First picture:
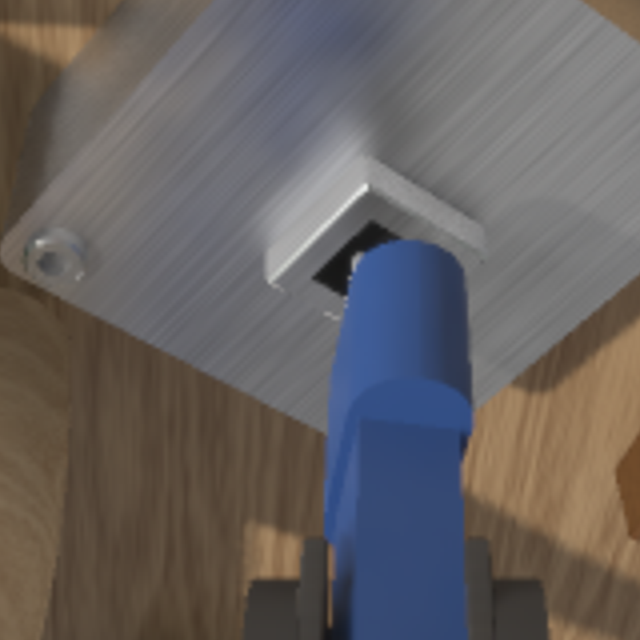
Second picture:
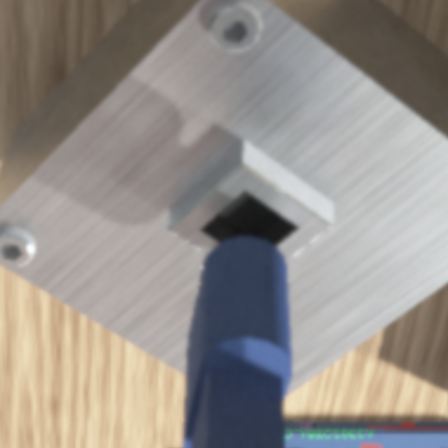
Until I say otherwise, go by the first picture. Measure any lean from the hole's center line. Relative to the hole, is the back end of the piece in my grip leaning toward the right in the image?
No
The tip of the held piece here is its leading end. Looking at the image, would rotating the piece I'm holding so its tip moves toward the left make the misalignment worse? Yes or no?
No
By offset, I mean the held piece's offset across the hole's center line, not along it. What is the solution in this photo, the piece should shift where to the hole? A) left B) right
A
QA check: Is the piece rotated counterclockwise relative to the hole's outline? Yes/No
Yes
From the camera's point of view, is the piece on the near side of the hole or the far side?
The near side.
